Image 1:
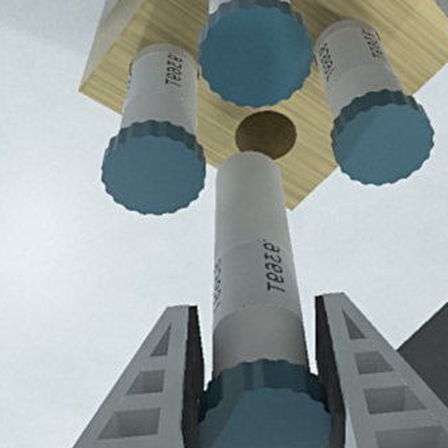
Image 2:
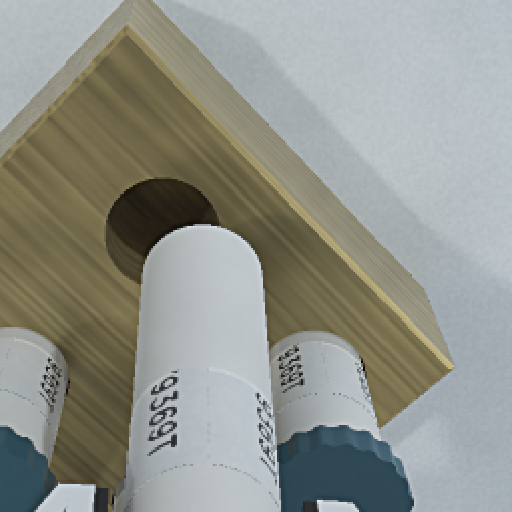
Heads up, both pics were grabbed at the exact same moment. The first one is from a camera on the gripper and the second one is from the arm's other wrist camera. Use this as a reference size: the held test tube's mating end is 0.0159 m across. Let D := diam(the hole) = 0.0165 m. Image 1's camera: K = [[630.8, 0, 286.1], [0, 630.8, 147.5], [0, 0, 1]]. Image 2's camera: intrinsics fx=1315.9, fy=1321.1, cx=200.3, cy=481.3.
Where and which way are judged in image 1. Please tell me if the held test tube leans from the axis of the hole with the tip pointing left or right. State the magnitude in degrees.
right, 0.5 degrees

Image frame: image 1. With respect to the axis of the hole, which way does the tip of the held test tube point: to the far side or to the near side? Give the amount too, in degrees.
far side, 7.8 degrees

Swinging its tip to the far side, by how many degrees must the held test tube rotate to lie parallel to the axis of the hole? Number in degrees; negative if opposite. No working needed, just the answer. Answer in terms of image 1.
-7.8

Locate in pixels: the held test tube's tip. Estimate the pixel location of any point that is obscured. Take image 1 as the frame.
(248, 177)

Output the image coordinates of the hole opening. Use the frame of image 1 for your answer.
(266, 136)

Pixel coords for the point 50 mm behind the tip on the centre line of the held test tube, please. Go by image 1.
(258, 328)

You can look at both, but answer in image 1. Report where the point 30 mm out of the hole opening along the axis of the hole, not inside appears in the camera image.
(276, 213)

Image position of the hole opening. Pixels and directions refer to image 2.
(163, 235)

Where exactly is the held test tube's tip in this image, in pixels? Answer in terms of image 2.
(202, 276)

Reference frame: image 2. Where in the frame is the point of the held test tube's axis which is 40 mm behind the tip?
(202, 453)

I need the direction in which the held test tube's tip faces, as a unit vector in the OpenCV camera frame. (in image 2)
[0.00, -0.60, 0.80]

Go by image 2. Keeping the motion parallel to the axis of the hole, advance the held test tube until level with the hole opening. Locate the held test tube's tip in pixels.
(202, 236)

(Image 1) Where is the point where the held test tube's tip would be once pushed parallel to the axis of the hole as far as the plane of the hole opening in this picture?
(244, 139)

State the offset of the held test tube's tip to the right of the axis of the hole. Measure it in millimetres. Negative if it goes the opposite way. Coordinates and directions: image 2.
5.6

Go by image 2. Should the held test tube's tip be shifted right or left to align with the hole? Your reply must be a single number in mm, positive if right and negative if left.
-5.6
